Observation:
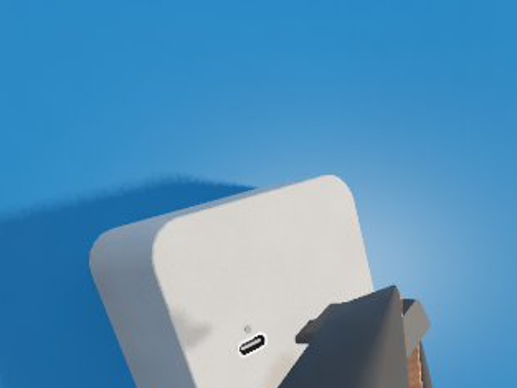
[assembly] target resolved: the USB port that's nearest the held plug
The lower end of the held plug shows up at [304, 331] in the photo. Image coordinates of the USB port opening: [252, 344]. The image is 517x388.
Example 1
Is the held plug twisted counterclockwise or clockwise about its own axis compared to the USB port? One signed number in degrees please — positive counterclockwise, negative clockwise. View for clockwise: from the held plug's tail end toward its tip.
18
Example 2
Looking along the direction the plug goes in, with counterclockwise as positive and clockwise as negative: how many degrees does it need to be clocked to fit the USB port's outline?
-18°
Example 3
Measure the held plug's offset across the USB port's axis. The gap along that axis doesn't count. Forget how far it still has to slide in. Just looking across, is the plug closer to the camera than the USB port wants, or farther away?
farther away
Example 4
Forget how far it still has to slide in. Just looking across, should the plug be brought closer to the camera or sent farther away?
closer
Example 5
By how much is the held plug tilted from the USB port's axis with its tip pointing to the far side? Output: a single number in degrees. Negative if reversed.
2
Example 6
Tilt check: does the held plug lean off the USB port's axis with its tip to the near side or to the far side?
Far side
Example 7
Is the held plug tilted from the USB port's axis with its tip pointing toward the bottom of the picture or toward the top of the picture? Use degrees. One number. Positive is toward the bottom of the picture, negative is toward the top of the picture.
3
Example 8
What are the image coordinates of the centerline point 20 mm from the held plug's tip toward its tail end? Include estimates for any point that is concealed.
[363, 329]
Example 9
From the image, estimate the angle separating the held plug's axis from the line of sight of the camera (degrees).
41
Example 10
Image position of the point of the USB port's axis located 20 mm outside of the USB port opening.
[304, 349]
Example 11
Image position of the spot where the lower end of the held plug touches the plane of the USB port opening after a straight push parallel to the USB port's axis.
[258, 329]
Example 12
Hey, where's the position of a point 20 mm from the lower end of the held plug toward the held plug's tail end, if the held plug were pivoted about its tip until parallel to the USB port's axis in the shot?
[365, 335]
